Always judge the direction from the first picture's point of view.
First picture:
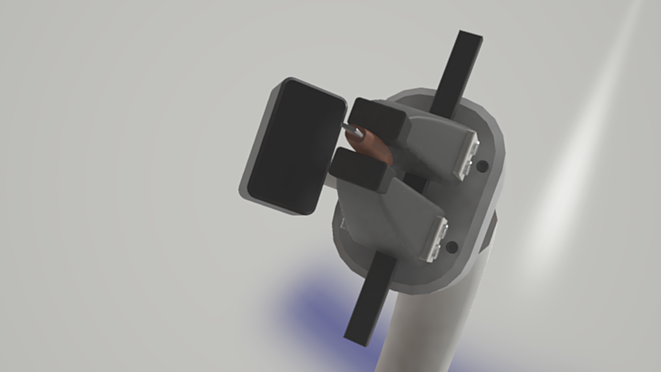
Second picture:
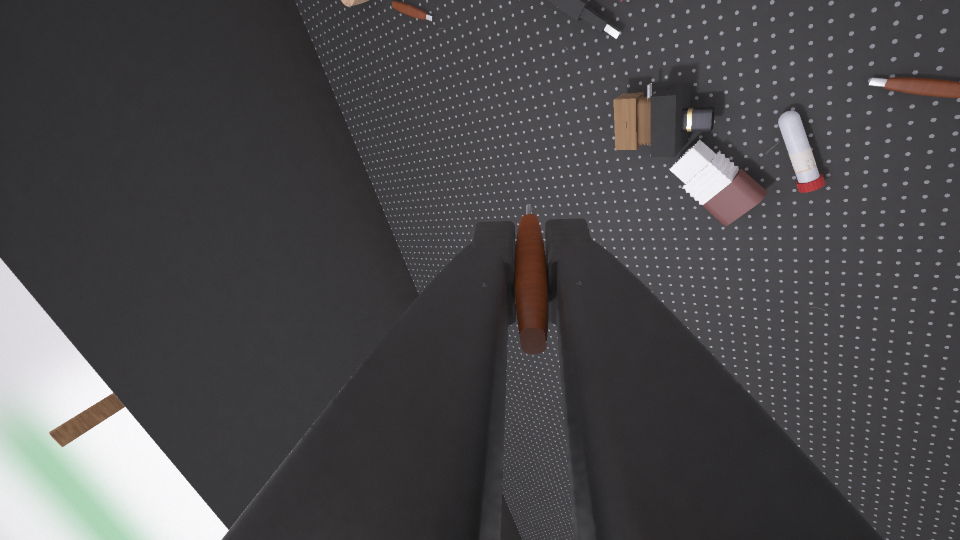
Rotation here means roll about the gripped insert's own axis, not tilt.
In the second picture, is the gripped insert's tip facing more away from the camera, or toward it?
Away
